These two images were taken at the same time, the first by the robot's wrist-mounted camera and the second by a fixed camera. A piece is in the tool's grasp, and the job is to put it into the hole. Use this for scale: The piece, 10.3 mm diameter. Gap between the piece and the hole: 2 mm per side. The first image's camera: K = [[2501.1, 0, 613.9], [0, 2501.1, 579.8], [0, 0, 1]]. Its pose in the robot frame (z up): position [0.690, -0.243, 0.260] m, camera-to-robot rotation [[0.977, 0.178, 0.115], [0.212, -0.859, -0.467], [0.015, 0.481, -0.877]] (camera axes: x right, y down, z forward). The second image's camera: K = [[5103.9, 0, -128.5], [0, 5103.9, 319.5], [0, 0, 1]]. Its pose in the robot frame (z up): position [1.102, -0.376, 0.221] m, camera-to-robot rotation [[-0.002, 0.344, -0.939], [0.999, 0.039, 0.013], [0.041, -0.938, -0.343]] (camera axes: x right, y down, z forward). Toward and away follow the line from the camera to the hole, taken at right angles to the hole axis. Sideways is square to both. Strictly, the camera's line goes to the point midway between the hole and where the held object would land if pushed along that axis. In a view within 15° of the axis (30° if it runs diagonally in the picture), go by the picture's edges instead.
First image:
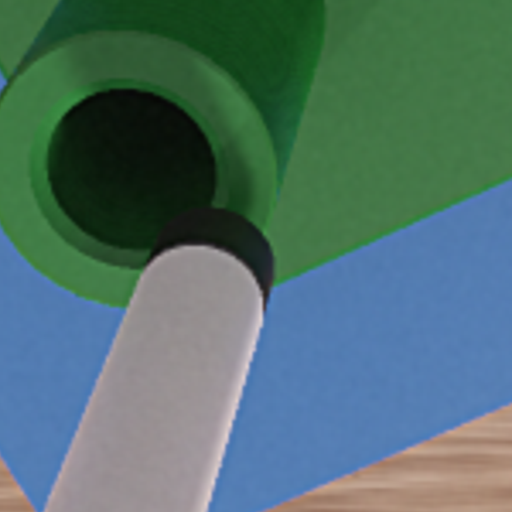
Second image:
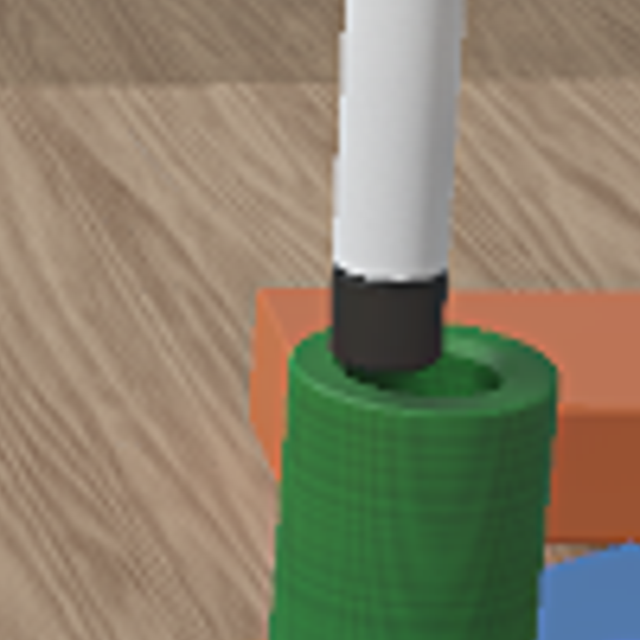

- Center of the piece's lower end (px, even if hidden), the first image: (215, 260)
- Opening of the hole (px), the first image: (129, 175)
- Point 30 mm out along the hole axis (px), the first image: (66, 314)
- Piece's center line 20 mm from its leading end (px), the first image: (179, 361)
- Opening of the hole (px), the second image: (424, 364)
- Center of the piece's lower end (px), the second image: (385, 359)
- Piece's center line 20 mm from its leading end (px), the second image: (397, 145)
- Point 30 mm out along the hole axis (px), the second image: (451, 47)
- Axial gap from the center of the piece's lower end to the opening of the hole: 3.4 mm
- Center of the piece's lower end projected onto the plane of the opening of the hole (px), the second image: (382, 394)
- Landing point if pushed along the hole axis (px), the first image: (220, 245)

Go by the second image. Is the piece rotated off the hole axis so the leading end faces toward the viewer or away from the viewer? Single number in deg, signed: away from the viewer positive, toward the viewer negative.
-0.3

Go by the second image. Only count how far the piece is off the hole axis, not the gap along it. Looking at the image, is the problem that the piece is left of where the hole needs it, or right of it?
It's left of it.

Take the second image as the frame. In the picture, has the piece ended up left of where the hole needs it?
Yes

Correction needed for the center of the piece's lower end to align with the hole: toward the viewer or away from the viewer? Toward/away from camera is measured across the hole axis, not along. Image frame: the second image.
Away

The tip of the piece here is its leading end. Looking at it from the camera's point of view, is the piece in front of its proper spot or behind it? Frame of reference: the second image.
front

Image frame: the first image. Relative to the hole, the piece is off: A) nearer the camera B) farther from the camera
B

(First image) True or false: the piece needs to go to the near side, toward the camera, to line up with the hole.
True

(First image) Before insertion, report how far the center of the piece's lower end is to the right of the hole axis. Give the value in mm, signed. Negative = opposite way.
+9.1

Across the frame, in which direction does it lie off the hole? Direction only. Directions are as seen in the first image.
right
